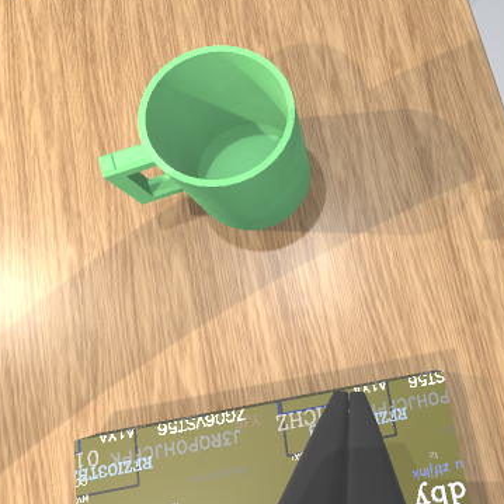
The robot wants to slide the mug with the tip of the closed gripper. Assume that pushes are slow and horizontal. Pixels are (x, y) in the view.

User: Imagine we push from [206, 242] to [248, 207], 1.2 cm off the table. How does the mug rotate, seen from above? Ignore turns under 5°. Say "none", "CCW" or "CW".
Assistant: CCW
